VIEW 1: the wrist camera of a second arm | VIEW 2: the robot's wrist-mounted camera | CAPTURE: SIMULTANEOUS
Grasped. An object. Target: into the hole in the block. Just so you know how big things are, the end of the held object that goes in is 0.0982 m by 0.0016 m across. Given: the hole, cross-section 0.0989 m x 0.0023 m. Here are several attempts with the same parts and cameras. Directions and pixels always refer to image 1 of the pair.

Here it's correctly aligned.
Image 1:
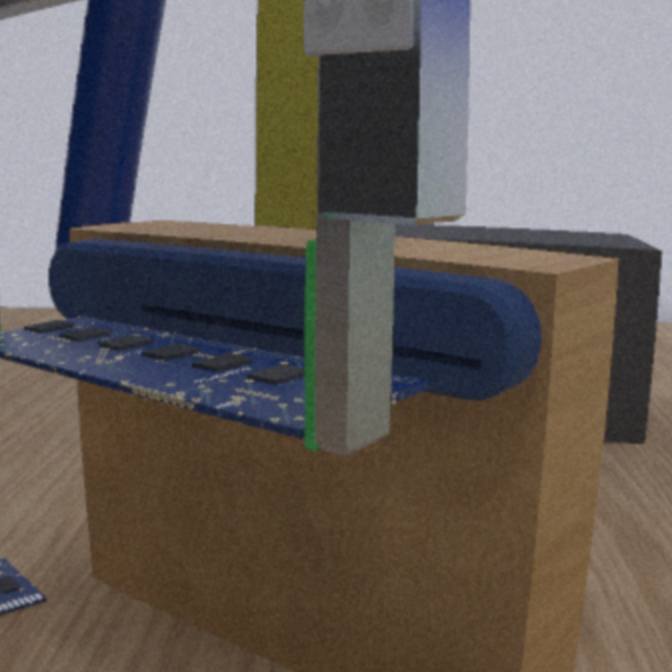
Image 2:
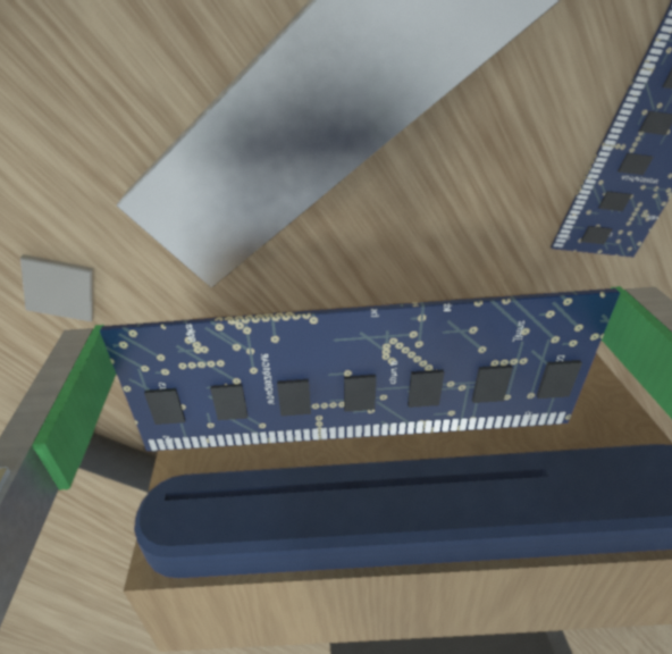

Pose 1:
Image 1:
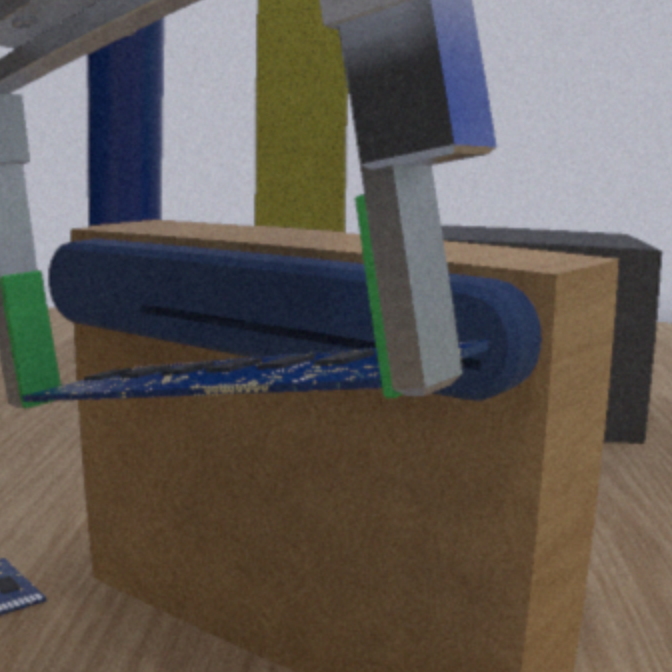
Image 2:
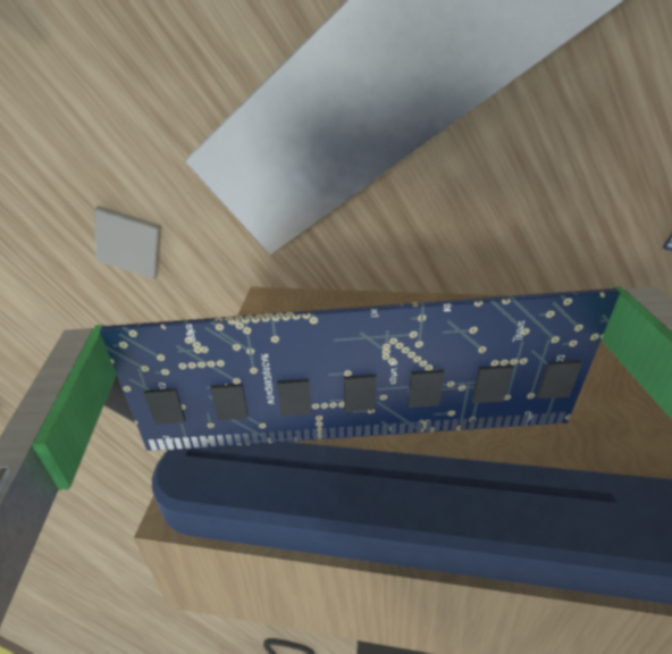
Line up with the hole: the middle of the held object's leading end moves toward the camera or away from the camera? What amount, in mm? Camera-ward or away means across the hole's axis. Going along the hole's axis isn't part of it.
Away, 5.5 mm
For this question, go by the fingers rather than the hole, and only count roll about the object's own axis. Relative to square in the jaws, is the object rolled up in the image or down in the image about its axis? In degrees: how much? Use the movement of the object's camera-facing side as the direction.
0°
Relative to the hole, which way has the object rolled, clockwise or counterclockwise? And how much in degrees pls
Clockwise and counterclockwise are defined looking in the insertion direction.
Counterclockwise, 12°
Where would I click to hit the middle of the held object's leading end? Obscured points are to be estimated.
(285, 358)
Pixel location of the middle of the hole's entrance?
(285, 332)
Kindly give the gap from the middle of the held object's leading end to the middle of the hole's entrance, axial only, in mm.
8.4 mm

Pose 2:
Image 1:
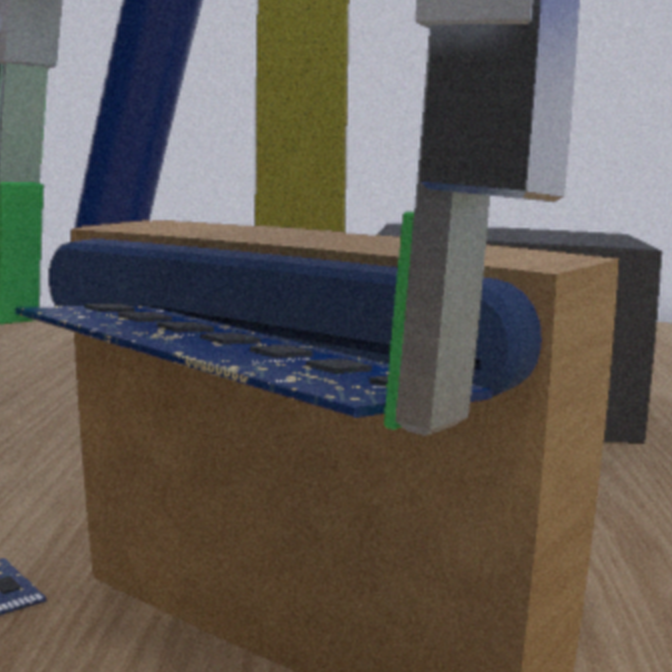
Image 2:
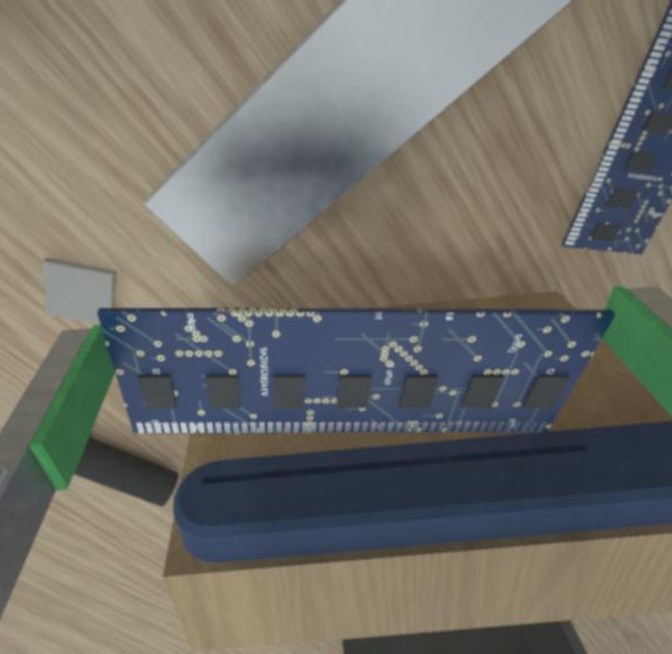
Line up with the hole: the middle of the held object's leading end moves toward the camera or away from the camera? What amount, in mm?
Away, 13.0 mm
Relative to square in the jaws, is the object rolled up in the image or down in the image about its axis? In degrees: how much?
0°
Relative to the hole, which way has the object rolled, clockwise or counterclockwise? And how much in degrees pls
Clockwise, 2°
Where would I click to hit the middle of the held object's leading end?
(287, 343)
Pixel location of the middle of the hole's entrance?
(285, 332)
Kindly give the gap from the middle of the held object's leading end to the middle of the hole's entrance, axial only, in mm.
15.2 mm

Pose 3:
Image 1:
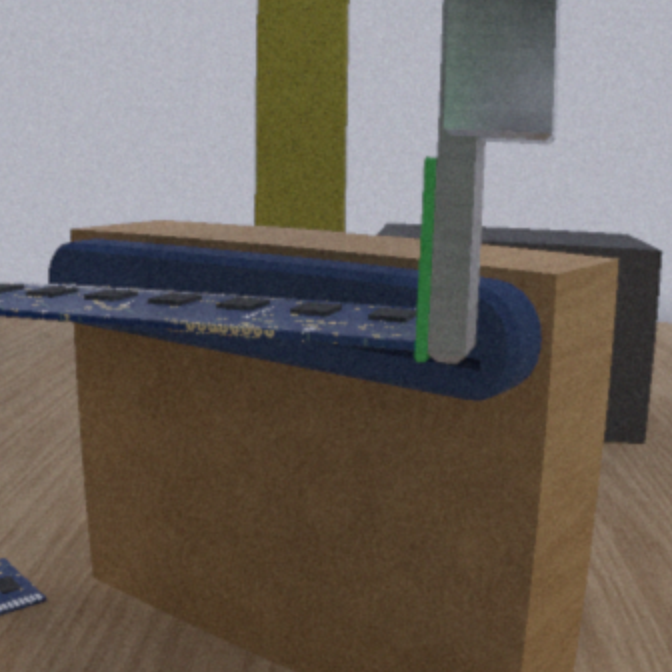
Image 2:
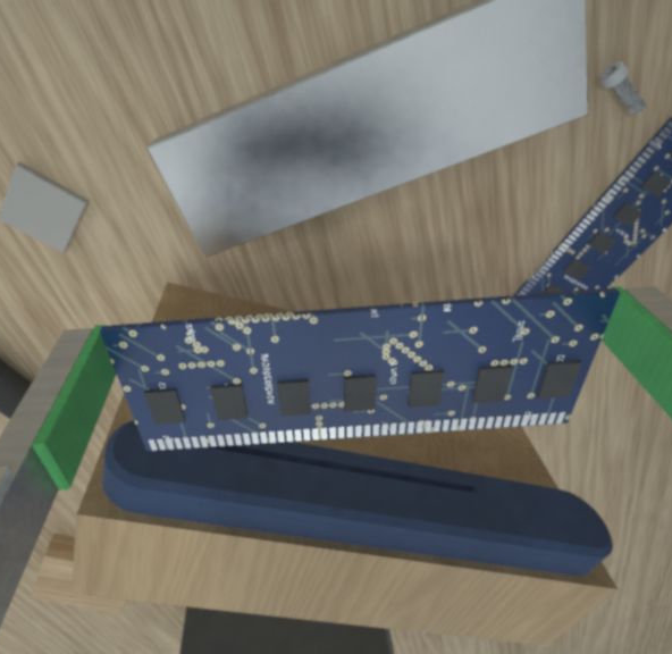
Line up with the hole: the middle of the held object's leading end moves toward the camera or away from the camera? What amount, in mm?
Away, 3.0 mm
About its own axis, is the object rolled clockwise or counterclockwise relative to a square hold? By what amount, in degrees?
0°
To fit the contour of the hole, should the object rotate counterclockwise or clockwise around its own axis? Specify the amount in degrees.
0°
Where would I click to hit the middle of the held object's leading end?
(211, 297)
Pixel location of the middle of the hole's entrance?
(285, 332)
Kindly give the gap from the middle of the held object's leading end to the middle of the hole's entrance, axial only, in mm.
23.6 mm

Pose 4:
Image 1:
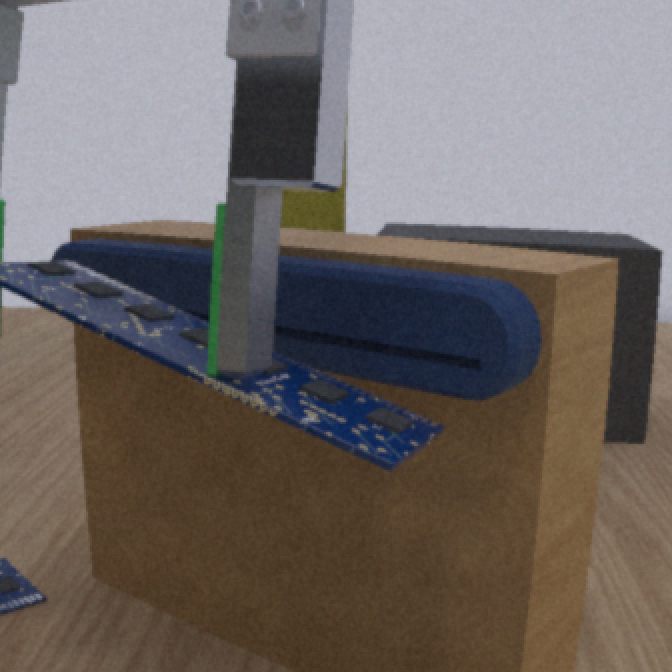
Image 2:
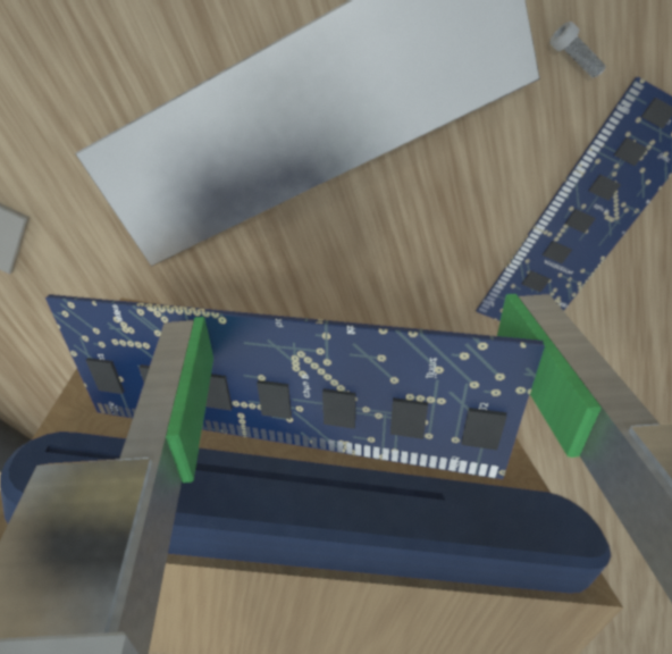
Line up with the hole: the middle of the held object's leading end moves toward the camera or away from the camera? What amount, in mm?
Toward, 3.4 mm
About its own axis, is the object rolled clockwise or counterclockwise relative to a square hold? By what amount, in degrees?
Clockwise, 16°
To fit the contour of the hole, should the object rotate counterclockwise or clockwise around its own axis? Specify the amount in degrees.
Counterclockwise, 16°
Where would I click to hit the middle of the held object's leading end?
(238, 339)
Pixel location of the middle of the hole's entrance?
(285, 332)
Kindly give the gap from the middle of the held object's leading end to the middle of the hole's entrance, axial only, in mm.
11.7 mm
